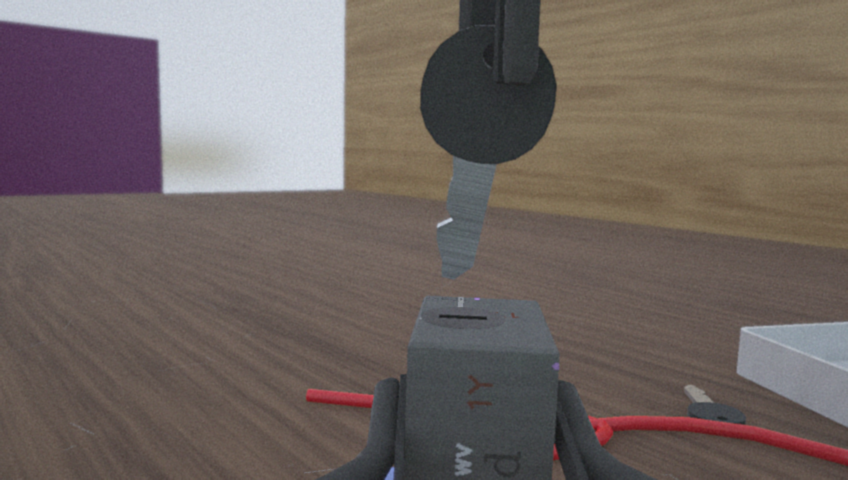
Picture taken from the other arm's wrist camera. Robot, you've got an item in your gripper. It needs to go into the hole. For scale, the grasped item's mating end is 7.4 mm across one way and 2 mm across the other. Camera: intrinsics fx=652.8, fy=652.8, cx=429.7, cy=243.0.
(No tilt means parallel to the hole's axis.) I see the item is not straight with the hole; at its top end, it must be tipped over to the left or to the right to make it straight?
It must be tipped to the left.
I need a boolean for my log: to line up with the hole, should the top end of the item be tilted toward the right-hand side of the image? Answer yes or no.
no
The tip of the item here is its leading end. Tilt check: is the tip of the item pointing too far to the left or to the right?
left
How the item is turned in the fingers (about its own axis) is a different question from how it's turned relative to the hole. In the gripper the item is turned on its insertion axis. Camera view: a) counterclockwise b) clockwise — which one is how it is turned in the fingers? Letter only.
b
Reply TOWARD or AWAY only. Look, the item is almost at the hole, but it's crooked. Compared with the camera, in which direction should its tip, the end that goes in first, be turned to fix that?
TOWARD
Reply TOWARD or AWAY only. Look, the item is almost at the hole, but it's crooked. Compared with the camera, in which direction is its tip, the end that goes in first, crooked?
AWAY
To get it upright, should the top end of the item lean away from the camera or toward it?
away
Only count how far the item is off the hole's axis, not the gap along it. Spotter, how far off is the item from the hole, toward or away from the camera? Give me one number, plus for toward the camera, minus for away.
-9 mm
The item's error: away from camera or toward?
Away from the camera.
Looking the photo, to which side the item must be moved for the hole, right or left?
Right
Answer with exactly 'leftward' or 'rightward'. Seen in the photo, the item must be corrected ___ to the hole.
rightward
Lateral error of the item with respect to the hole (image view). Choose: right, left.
Left
